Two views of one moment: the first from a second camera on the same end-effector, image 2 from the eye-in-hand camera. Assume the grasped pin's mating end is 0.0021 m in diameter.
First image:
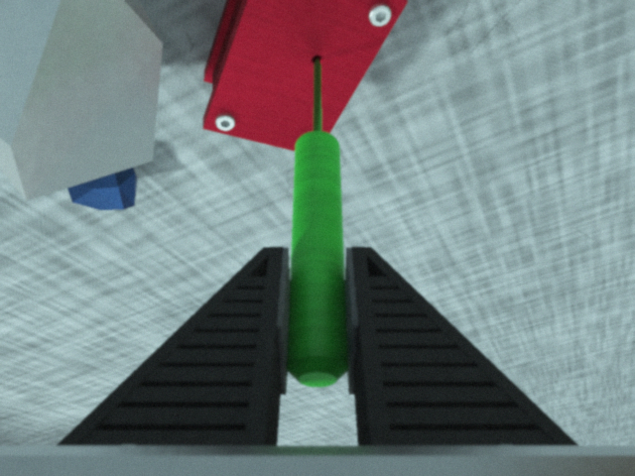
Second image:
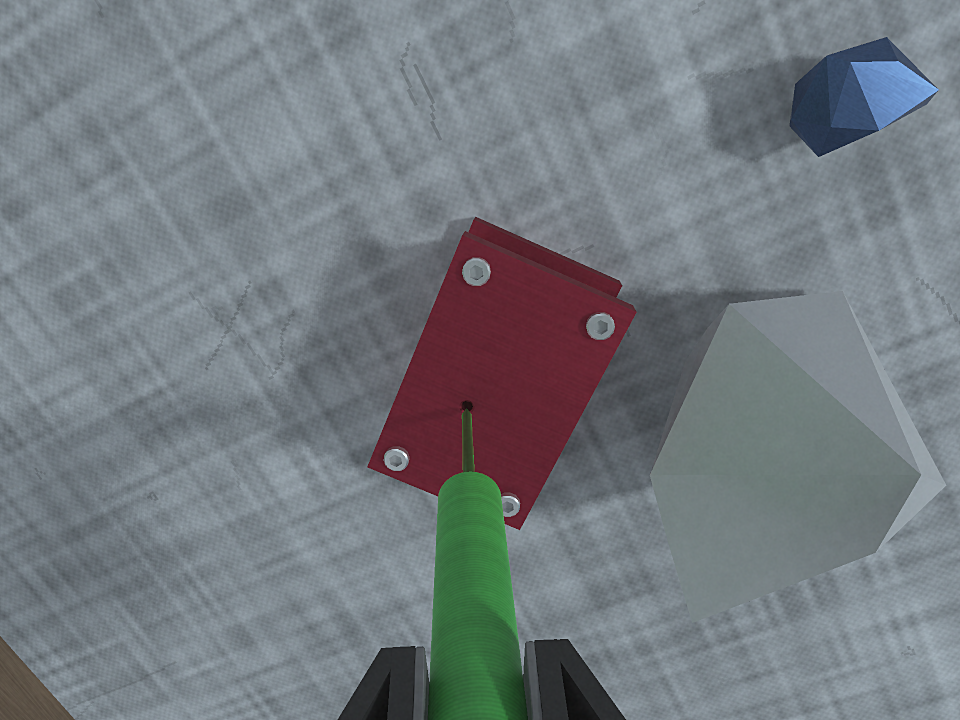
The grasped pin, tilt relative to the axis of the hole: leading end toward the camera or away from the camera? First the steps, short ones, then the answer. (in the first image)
If it were straight, the grasped pin would be seen about 35° from end-on
It's seen about 34° from end-on
Its back end leans 35 - 34 = 1° toward the camera, so its leading end points away from the camera
=> Away
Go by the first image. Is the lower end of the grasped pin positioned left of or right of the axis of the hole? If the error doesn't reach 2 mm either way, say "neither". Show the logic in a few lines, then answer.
Leading end at (317, 59), hole at (317, 60)
Gap along the axis ≈ 0.2 mm
Pushed straight in, it lands at (317, 58)
Its miss has a component of 0.6 px right
Scale that way ≈ 3.6 px/mm
Offset = 0.6 / 3.6 = 0.2 mm
=> neither
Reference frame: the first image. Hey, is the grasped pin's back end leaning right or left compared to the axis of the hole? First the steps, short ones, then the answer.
Leading end at (317, 59)
50 mm back along its center line: (317, 192)
If it were straight, that would be at (344, 193)
The difference has a component of 26.2 px left
At about 4.54 px/mm, that's 26.2 / 4.54 = 5.8 mm
Its back end leans asin(5.8 / 50) = 7° that way, so its leading end points right
=> Left
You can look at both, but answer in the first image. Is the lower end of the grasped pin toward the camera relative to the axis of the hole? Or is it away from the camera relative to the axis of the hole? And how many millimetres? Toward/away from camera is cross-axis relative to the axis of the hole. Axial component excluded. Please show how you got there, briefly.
The first image: leading end at (317, 59), hole at (317, 60)
The second image: leading end at (466, 409), hole at (466, 407)
Let g be the gap along the axis, d the offset away from the first image's camera, and s the offset to the right in the first image
s ≈ 0.2 mm
In the first image it looks -0.3 mm out along the axis: 0.58 g + 0.82 d = -0.3
In the second image it looks 0.5 mm out along the axis: 0.42 g - 0.82 d + 0.38 s = 0.5
Solving: g = 0.1 mm, d = -0.5 mm
=> Toward, 0.5 mm
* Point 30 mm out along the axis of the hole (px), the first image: (331, 133)
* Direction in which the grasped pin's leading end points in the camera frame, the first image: [0.00, -0.80, 0.61]
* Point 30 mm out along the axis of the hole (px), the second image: (449, 475)
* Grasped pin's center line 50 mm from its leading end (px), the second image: (471, 552)
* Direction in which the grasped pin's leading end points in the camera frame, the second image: [-0.04, -0.36, 0.93]
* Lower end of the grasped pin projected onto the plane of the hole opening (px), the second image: (466, 409)
